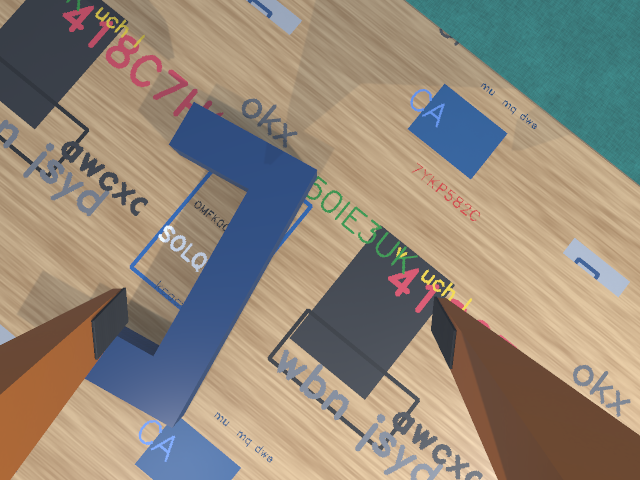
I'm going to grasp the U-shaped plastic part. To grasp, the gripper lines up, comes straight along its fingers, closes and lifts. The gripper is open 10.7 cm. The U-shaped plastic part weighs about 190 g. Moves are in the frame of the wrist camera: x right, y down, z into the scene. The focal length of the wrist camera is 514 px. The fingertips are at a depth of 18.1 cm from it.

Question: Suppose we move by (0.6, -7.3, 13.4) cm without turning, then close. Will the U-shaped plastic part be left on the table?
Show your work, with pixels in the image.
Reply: Open fingertips: (219, 158) and (394, 164)
Their height above the table: 1.0 cm
Way in: a finger hits the U-shaped plastic part at (213, 169).
Answer: Yes

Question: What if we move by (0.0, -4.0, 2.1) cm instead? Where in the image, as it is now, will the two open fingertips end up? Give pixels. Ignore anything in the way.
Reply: (147, 196) and (420, 205)

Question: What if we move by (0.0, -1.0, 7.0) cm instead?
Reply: (181, 265) and (401, 272)

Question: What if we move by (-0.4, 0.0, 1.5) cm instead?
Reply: (131, 299) and (413, 307)
